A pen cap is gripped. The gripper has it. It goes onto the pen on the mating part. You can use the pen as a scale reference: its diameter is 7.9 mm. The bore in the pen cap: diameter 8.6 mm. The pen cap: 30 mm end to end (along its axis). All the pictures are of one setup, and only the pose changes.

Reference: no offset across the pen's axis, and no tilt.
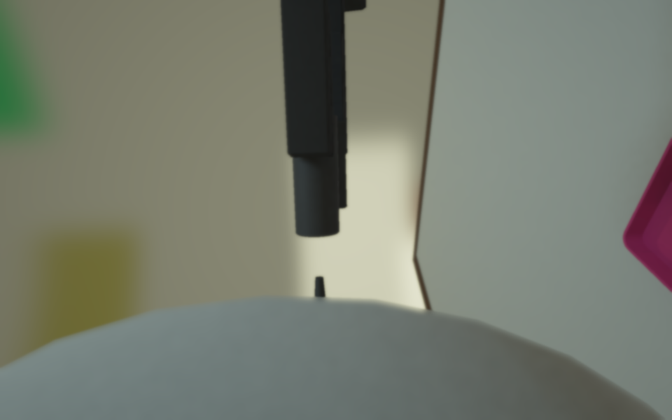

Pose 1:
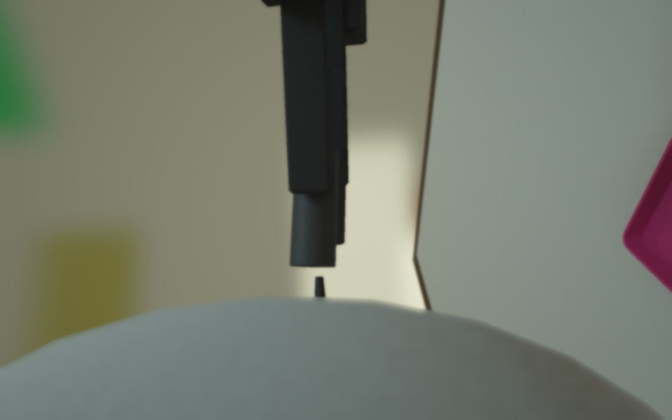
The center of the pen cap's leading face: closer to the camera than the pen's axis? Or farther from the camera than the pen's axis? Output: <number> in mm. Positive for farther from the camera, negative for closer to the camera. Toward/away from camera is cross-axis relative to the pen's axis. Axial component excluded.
-5.5
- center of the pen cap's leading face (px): (312, 266)

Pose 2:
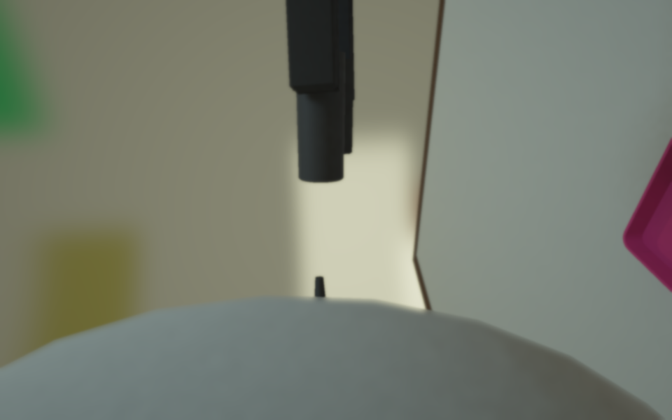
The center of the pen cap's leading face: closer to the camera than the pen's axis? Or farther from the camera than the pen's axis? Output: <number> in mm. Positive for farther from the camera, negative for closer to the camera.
-0.3
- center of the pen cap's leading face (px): (321, 178)

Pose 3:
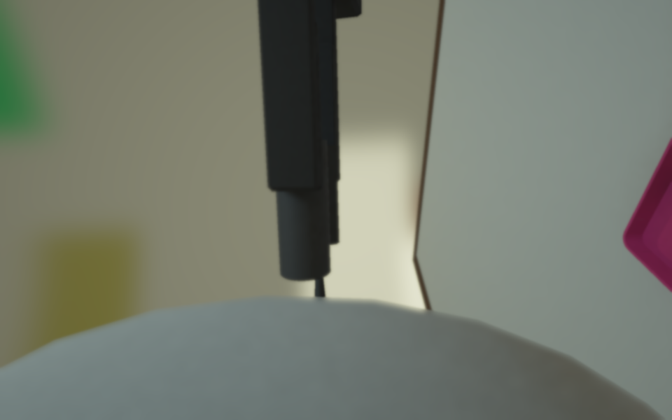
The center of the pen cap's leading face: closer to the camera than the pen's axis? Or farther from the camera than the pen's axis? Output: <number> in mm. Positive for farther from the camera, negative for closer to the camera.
-12.9
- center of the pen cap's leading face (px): (305, 273)

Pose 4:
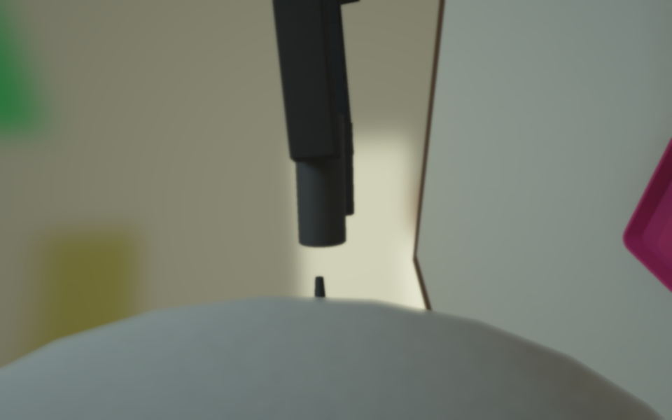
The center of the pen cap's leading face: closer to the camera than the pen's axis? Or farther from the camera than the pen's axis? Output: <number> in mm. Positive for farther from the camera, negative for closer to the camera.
-7.4
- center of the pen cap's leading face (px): (322, 242)

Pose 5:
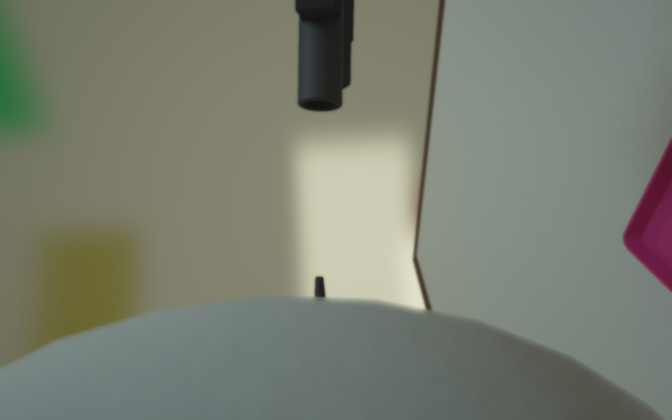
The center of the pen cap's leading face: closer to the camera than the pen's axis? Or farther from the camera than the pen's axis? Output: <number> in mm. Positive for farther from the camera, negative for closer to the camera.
+3.3
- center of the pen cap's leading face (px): (320, 105)

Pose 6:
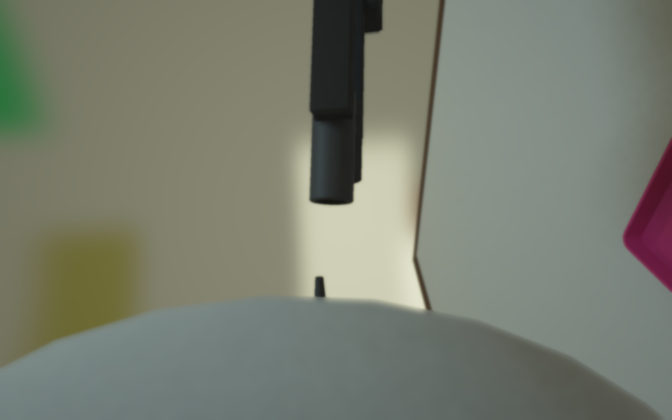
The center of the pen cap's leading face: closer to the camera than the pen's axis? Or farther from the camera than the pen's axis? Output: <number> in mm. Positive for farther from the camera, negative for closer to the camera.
+0.2
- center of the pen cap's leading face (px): (331, 202)

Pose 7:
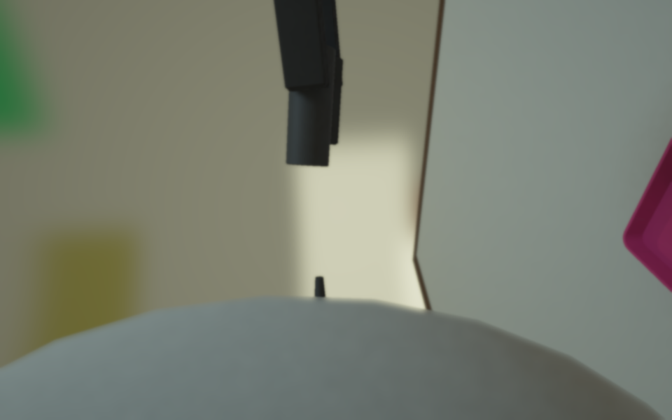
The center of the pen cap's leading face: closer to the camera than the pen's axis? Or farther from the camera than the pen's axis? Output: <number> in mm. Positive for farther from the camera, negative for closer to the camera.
+5.2
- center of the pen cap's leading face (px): (307, 165)
